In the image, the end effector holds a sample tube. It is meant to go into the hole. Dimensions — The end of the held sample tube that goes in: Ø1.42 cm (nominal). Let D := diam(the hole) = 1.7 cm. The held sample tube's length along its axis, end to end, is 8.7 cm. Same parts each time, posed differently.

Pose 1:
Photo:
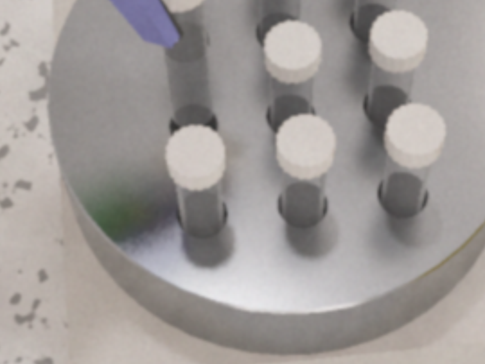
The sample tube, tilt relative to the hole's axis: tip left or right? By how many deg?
0.0 degrees

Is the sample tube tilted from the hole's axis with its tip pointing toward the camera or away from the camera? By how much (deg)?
0.0 degrees

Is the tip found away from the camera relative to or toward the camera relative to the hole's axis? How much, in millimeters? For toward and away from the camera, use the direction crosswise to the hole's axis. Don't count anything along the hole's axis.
0 mm
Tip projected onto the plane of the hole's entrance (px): x=193, y=125
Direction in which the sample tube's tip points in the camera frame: [0.03, 0.45, 0.89]

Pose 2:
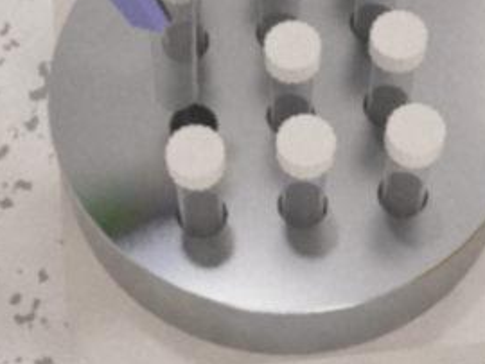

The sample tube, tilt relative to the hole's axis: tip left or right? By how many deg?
Left, 1.8 degrees

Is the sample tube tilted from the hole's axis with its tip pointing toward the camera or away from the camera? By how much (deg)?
Away, 2.3 degrees

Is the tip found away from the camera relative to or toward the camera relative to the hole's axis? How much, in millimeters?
Away, 4 mm
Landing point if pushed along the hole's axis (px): x=179, y=118
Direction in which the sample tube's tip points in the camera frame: [0.00, 0.42, 0.91]

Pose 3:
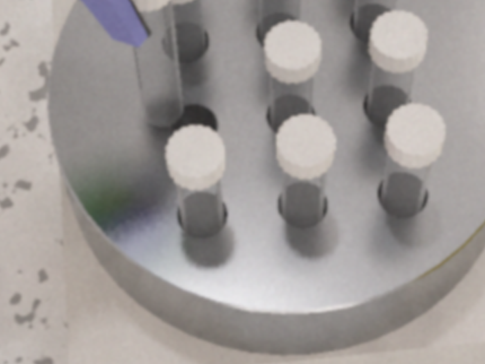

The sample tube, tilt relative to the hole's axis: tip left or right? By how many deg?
Left, 0.4 degrees

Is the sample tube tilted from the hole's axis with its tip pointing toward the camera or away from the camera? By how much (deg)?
Toward, 0.1 degrees

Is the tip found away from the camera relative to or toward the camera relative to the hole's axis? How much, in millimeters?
Away, 7 mm
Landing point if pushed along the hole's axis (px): x=162, y=111
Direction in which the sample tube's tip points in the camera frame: [0.03, 0.45, 0.89]

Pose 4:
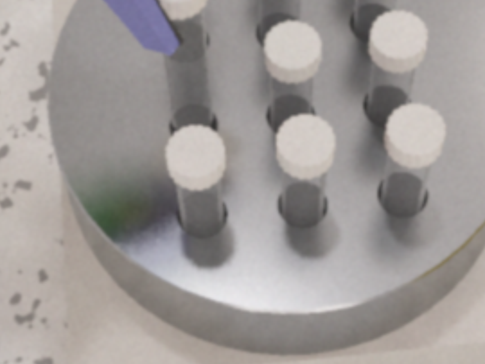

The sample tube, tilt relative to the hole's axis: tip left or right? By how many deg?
0.0 degrees

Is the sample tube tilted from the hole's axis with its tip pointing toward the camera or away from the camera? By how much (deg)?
Toward, 0.1 degrees

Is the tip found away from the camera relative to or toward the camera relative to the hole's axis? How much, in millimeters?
0 mm
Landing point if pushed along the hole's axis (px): x=192, y=126
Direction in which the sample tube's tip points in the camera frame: [0.03, 0.45, 0.89]

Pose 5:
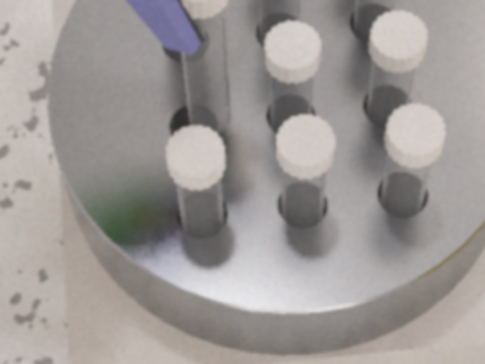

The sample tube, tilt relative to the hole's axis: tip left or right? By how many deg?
0.0 degrees

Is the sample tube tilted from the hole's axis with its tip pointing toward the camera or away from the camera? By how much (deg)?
0.0 degrees

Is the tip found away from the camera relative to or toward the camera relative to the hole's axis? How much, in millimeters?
Toward, 2 mm
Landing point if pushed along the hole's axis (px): x=211, y=129
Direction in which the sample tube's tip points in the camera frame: [0.03, 0.45, 0.89]

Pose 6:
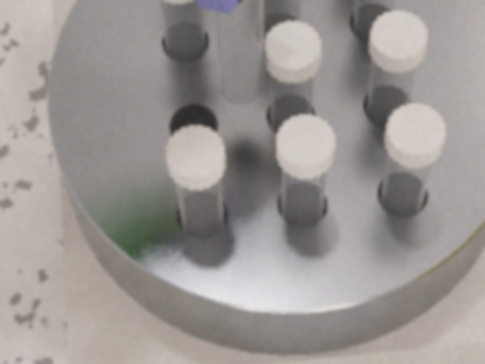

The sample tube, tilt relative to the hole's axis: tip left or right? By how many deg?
Left, 0.3 degrees

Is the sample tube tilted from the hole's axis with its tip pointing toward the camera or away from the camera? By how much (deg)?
Toward, 0.4 degrees

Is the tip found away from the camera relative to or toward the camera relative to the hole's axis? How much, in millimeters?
0 mm
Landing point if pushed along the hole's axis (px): x=242, y=121
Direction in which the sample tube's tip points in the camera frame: [0.03, 0.46, 0.89]

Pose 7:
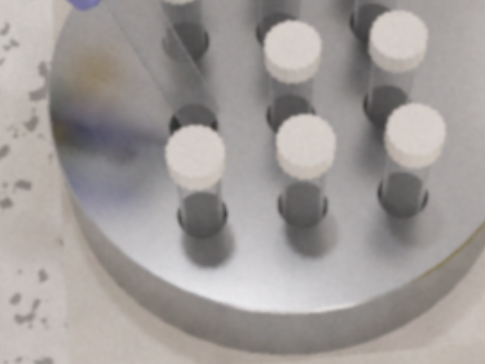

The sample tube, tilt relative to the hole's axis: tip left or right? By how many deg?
Right, 19.3 degrees

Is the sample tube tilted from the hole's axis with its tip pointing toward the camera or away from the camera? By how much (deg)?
Toward, 18.0 degrees

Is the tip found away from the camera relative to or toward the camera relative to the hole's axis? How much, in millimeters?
Toward, 2 mm
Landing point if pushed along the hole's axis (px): x=202, y=129
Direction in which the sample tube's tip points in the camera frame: [0.39, 0.63, 0.68]

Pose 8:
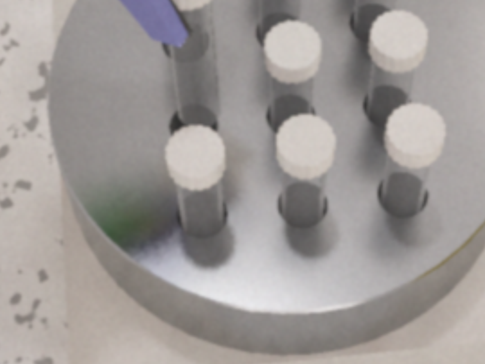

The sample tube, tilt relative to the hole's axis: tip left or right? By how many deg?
0.0 degrees

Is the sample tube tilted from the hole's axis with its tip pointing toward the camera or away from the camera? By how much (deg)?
0.0 degrees

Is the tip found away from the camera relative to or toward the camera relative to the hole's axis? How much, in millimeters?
Toward, 2 mm
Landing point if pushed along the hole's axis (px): x=201, y=130
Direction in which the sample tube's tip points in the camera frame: [0.03, 0.45, 0.89]
